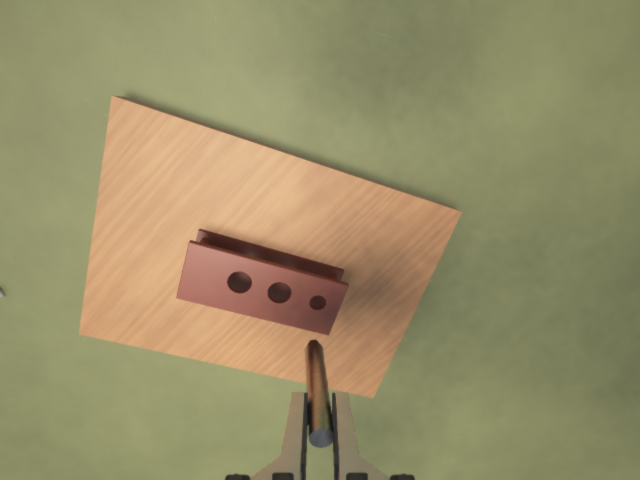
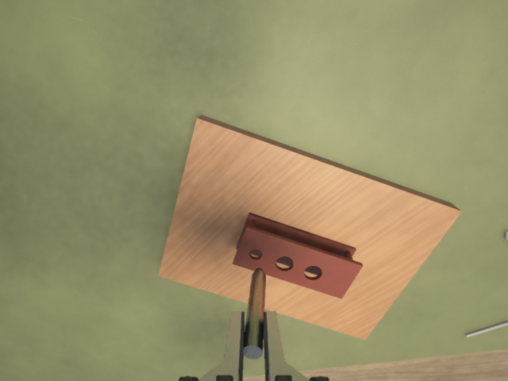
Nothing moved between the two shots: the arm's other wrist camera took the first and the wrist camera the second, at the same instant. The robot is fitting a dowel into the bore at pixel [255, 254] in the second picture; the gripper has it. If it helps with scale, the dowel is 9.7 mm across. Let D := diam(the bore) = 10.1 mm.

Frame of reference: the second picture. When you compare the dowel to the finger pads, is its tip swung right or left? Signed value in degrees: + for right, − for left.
+4
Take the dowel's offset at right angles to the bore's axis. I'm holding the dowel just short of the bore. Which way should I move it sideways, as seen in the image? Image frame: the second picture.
Left.
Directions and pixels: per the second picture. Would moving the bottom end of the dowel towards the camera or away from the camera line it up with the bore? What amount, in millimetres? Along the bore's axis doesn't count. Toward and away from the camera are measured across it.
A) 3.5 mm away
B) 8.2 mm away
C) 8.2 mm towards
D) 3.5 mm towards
B
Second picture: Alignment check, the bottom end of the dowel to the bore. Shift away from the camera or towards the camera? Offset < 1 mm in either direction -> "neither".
away
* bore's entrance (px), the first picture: (317, 302)
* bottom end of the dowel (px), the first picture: (313, 343)
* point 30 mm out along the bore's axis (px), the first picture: (321, 332)
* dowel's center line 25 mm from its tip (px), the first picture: (316, 376)
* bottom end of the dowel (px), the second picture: (259, 271)
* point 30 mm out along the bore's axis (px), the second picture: (252, 282)
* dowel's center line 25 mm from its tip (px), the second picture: (256, 300)
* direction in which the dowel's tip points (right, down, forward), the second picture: [0.07, -0.41, 0.91]
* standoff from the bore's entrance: 28.3 mm
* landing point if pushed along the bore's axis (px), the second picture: (261, 246)
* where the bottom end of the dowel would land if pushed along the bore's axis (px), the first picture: (310, 314)
